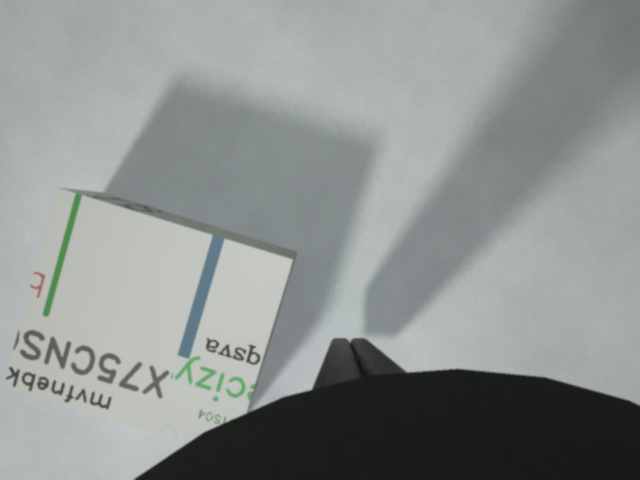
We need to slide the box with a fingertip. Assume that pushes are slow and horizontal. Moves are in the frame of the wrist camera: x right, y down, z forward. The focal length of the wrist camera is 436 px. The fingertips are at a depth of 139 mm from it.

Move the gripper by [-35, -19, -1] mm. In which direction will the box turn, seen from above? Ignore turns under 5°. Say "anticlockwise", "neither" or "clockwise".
anticlockwise

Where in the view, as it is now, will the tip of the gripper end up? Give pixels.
[237, 303]
